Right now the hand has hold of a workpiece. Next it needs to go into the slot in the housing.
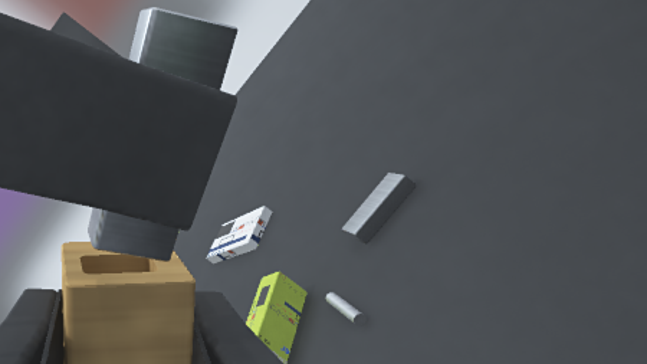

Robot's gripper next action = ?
Tilt the workpiece's back end 14° left, pivoting on its leading end. Shift the workpiece 2 mm left and 14 mm away from the camera. Then push it straight in.
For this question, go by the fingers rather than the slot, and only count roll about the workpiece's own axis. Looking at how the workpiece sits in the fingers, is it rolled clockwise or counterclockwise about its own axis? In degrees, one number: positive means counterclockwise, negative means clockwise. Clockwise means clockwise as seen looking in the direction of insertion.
0
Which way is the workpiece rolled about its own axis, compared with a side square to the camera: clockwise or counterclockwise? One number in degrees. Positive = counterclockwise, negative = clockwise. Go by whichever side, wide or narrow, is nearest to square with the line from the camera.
16
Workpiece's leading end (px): [127, 246]
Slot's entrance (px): [117, 263]
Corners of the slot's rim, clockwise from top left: [79, 255], [149, 253], [159, 271], [83, 274]
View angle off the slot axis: 69°
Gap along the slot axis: 9 mm
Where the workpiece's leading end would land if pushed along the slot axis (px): [126, 289]
